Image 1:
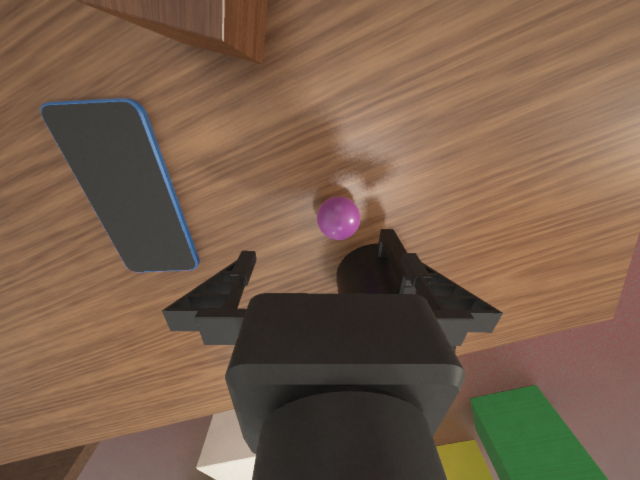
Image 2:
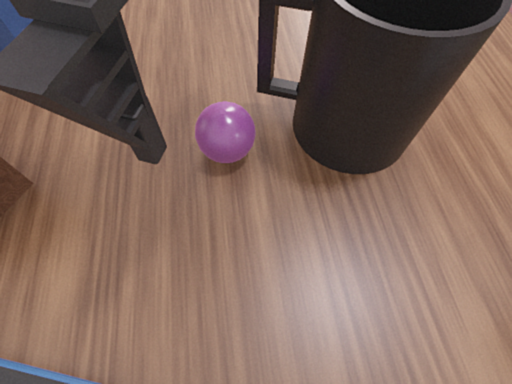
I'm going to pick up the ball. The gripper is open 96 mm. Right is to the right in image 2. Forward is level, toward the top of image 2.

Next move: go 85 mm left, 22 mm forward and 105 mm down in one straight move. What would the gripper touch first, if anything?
The table
